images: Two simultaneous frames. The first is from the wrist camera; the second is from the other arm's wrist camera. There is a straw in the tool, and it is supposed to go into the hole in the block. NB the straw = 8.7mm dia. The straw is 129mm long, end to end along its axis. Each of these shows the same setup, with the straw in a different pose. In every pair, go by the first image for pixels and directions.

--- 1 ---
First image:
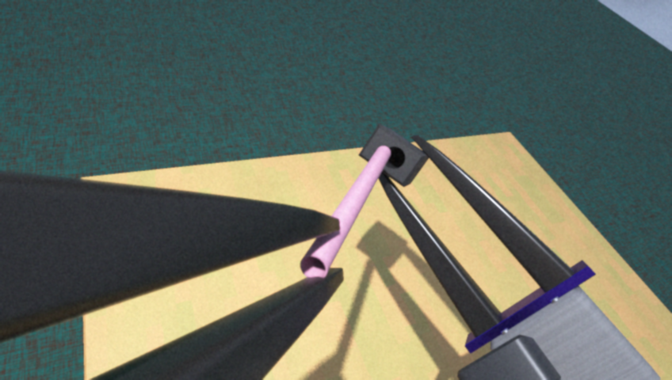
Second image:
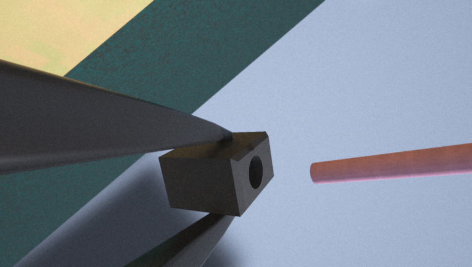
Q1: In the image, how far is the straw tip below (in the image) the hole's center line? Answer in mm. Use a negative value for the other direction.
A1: -3

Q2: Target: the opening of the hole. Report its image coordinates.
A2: (394, 157)

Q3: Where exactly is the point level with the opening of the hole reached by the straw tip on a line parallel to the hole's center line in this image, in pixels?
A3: (390, 153)

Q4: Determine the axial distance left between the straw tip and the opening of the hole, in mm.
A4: 25 mm

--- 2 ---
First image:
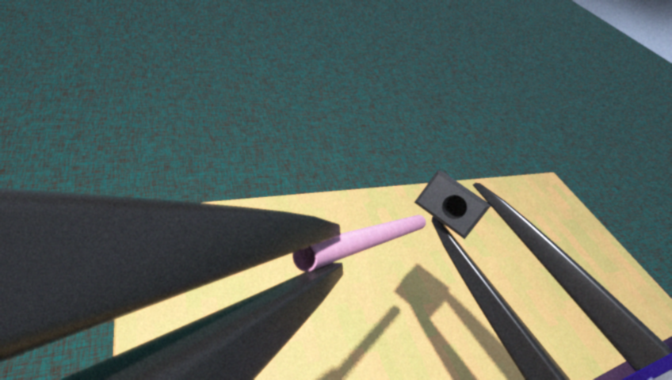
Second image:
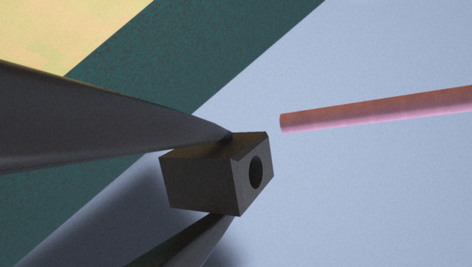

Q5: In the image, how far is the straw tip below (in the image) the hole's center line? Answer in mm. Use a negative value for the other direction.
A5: 9

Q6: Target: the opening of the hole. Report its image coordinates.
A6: (454, 207)

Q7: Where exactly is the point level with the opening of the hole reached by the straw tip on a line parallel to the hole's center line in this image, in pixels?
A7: (421, 221)

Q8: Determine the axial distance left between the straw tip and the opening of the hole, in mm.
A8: 11 mm

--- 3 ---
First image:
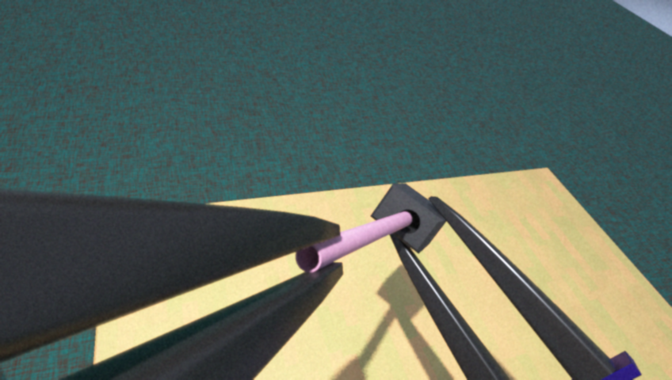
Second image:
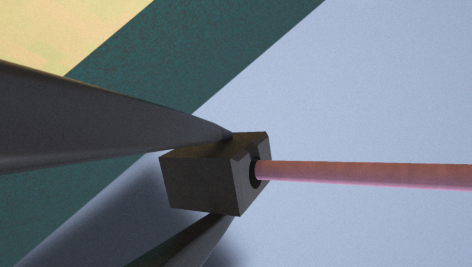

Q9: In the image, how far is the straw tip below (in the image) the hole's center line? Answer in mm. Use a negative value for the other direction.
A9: -2

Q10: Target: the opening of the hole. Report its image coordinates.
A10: (408, 221)

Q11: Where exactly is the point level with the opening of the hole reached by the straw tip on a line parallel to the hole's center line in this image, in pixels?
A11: (404, 218)

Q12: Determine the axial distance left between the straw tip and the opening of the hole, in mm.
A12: 0 mm

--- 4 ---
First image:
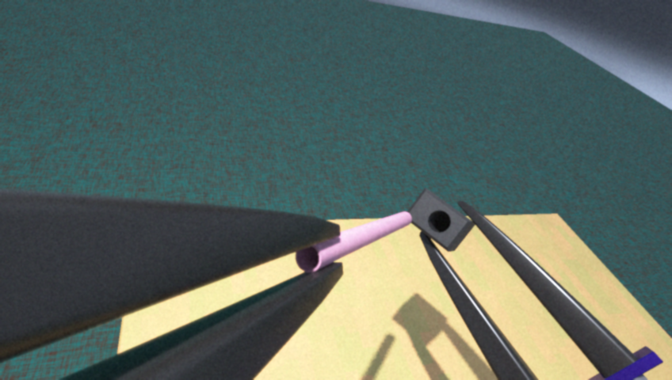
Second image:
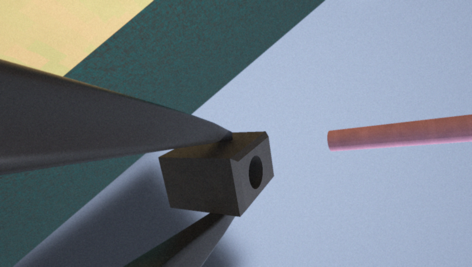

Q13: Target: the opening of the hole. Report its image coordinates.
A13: (439, 221)

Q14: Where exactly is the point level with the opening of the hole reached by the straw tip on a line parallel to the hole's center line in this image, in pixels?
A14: (414, 221)

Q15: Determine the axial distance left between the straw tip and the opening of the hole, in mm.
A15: 30 mm
